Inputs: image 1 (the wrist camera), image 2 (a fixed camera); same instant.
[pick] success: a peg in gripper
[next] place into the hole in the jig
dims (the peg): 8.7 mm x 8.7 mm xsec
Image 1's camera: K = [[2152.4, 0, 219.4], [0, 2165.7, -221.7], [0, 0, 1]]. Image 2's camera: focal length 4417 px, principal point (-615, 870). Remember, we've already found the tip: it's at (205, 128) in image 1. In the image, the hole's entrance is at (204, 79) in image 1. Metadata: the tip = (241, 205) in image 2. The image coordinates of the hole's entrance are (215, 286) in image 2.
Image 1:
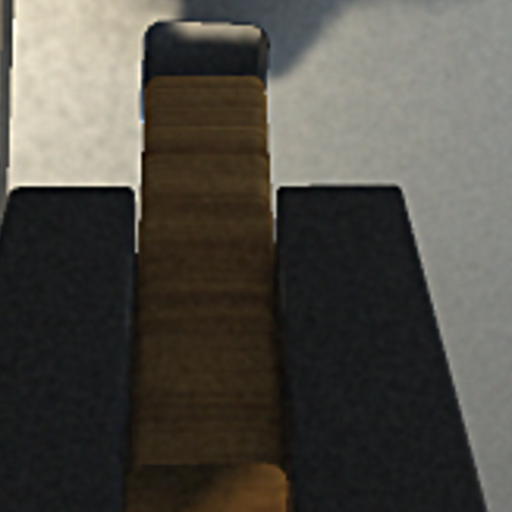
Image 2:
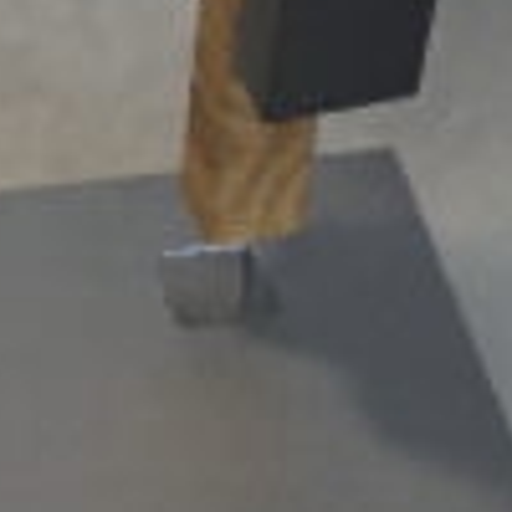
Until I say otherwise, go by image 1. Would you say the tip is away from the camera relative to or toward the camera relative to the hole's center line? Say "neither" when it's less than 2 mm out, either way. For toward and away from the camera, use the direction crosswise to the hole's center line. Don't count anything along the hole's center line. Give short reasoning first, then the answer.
Image 1: tip at (205, 128), hole at (204, 79)
Image 2: tip at (241, 205), hole at (215, 286)
Let g be the gap along the axis, d the offset away from image 1's camera, and s the offset to the right in image 1
s ≈ 0.1 mm
In image 1 it looks 3.5 mm out along the axis: 0.46 g + 0.89 d = 3.5
In image 2 it looks 7.0 mm out along the axis: 0.73 g - 0.3 d - 0.62 s = 7.0
Solving: g = 9.3 mm, d = -0.9 mm
Answer: neither
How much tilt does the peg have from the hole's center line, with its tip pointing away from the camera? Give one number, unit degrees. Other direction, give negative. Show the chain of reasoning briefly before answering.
If it were straight, the peg would be seen about 29° from end-on
It's seen about 32° from end-on
Its back end leans 32 - 29 = 3° away from the camera, so its tip points toward the camera
Answer: -3
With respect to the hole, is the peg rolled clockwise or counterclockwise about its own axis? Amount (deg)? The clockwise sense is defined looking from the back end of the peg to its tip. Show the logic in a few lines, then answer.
Across its tip, its midline runs from (145, 128) to (265, 127)
Matched to the hole, that would run from (145, 125) to (265, 131)
So it's rolled about 4° counterclockwise
Answer: Counterclockwise, 4 degrees
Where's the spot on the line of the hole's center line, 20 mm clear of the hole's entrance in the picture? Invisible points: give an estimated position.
(204, 218)
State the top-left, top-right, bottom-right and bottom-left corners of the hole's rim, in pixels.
(146, 21), (268, 27), (260, 135), (140, 129)
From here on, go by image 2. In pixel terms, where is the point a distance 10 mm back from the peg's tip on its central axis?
(252, 116)
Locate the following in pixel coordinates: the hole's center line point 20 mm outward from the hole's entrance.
(248, 109)
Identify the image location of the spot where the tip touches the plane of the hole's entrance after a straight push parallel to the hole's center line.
(226, 285)
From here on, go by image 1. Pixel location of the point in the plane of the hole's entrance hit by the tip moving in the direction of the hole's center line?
(205, 68)
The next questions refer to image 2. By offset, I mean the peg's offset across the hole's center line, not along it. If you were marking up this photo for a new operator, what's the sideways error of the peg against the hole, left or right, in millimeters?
Right, 0.9 mm
